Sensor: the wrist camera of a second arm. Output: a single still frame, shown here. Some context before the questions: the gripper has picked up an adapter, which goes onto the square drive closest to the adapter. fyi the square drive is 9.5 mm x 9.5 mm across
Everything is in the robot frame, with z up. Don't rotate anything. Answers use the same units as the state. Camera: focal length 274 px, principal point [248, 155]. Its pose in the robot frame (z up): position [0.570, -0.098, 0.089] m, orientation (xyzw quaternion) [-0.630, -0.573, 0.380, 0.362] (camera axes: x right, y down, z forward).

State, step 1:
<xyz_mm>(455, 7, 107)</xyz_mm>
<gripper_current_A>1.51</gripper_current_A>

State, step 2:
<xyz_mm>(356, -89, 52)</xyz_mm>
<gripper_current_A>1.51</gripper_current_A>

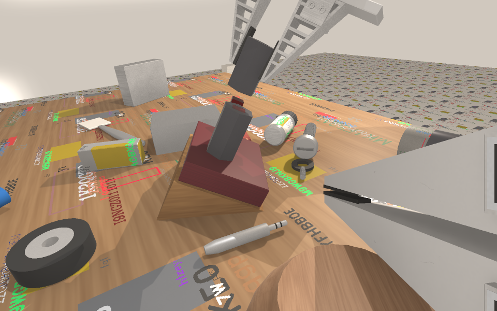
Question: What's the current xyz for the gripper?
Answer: (356, -89, 52)
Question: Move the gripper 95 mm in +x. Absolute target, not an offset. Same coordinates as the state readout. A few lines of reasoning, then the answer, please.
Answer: Now at (356, -89, 52)
Move by (95, 0, 0)
x: 356 + 95 = 451
y: -89 + 0 = -89
z: 52 + 0 = 52
=> (451, -89, 52)
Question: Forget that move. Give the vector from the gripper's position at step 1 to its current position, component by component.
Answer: (-99, -96, -55)
